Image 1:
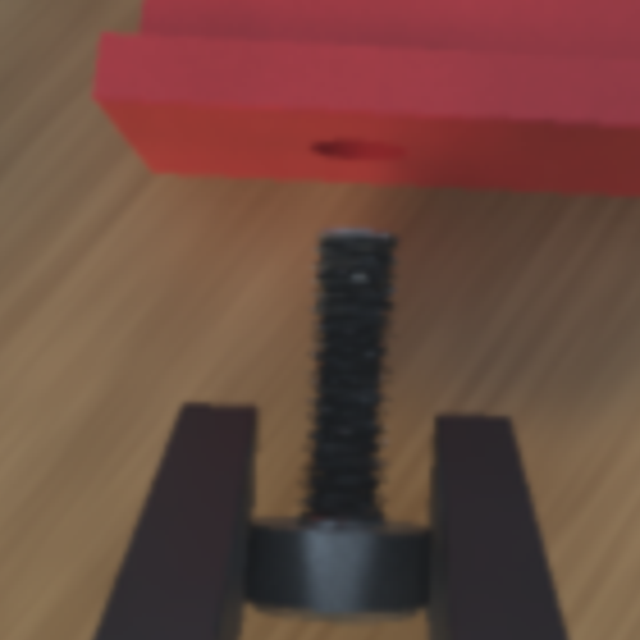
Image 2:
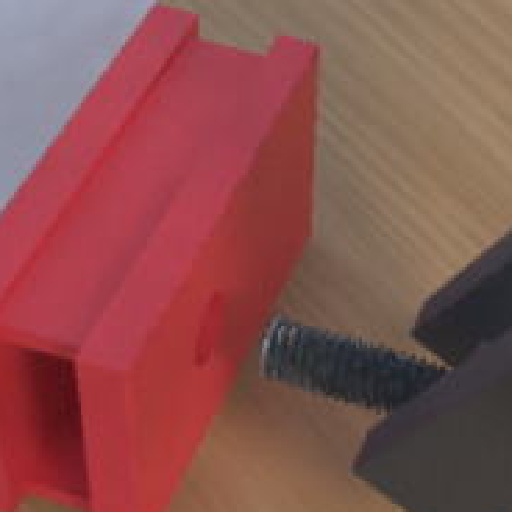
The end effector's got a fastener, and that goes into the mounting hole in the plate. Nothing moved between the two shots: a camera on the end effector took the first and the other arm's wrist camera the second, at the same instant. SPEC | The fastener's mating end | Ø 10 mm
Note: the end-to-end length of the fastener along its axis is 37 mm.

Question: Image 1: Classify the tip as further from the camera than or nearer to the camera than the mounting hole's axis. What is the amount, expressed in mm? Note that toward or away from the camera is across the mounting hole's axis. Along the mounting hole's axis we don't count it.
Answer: 0.3 mm further
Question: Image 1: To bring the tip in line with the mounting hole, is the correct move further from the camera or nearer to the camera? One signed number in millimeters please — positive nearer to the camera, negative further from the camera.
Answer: 0.3
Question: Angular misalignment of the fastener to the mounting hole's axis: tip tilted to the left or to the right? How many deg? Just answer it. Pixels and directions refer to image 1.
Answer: 0°
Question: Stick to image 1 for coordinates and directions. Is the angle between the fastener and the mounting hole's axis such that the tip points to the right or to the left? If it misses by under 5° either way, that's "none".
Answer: none
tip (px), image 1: [357, 234]
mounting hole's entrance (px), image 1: [359, 150]
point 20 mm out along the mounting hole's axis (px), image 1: [349, 332]
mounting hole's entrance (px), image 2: [209, 329]
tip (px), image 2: [270, 346]
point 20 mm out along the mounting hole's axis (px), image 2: [338, 366]
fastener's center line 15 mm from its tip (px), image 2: [367, 375]
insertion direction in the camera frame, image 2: [-0.95, -0.28, 0.17]
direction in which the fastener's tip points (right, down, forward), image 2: [-0.94, -0.28, 0.17]
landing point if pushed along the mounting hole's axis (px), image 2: [210, 329]
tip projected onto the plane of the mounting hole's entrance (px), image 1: [362, 151]
